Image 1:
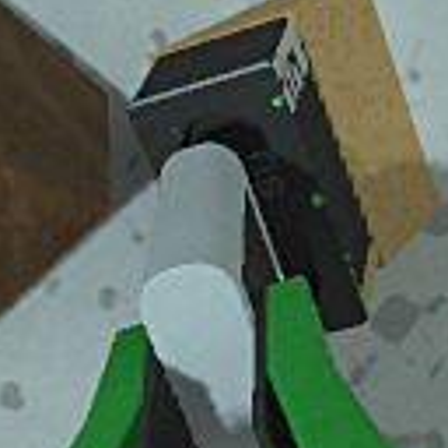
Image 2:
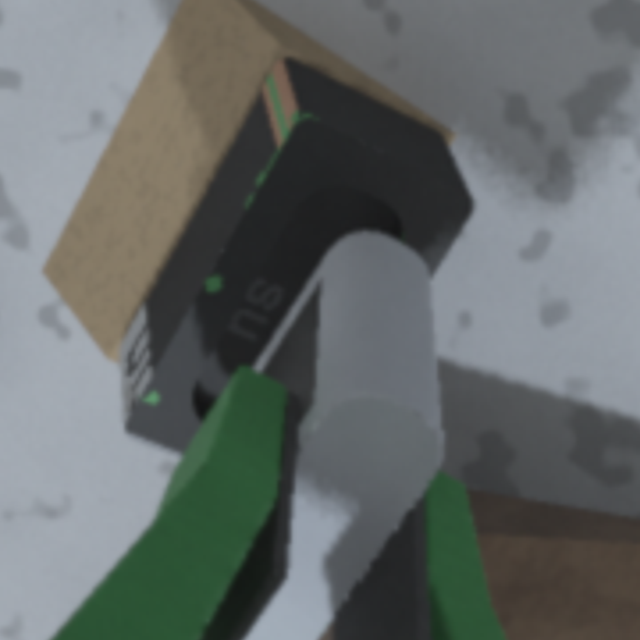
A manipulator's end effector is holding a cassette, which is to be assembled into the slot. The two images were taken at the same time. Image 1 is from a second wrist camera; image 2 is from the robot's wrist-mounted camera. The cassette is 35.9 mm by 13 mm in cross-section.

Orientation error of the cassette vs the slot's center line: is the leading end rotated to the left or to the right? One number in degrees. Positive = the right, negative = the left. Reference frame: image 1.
-7
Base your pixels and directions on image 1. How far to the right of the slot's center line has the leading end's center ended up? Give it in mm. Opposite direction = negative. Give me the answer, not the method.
-1.6
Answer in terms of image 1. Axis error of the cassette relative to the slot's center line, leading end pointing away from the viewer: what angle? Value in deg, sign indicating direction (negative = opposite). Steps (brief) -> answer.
Leading end at x=229, y=250
30 mm back along its center line: x=225, y=342
If it were straight, that would be at x=193, y=353
The difference has a component of 19.4 px toward the viewer
At about 6.0 px/mm, that's 19.4 / 6.0 = 3.2 mm
Its tail end leans asin(3.2 / 30) = 6° that way, so its leading end points away from the viewer
=> 6
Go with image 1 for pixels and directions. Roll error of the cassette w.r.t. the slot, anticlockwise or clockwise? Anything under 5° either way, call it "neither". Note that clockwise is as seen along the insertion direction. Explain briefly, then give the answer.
Across its leading end, its midline runs from x=190, y=262 to x=269, y=237
Matched to the slot, that would run from x=191, y=263 to x=268, y=236
So it's rolled about 2° clockwise
=> neither
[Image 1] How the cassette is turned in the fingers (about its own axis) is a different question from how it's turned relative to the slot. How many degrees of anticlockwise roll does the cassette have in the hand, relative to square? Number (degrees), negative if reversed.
0
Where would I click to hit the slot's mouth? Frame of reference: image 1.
x=251, y=218
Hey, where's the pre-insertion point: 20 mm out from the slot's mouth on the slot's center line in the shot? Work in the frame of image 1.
x=230, y=279
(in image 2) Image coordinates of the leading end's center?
x=320, y=362
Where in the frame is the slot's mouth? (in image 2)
x=295, y=320
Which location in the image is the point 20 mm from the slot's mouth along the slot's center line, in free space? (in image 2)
x=315, y=401
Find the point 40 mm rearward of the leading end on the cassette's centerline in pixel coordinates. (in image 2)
x=311, y=533
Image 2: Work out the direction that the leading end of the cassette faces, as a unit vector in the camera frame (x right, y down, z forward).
[0.00, -0.49, 0.87]
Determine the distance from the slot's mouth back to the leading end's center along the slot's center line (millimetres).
9.4 mm
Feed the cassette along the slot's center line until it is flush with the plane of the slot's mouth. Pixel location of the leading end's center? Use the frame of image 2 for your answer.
x=311, y=325
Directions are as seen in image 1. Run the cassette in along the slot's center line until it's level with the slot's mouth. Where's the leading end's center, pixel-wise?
x=239, y=222
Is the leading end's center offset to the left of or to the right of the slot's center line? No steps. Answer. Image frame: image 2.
Right
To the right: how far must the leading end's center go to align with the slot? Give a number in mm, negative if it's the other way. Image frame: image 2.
-1.7
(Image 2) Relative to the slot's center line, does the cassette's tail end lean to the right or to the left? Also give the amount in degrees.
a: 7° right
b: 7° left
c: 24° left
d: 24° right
b
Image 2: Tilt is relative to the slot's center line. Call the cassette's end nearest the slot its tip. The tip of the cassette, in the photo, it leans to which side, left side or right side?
right
